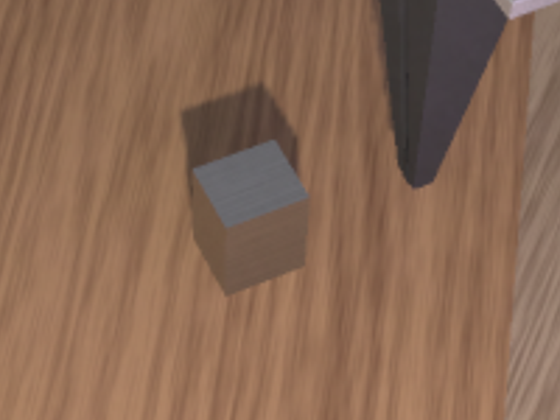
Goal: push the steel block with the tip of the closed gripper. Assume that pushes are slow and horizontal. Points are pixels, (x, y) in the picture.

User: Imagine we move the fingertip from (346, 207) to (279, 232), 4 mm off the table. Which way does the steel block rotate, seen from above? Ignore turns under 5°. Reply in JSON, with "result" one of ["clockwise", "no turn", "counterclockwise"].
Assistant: {"result": "no turn"}
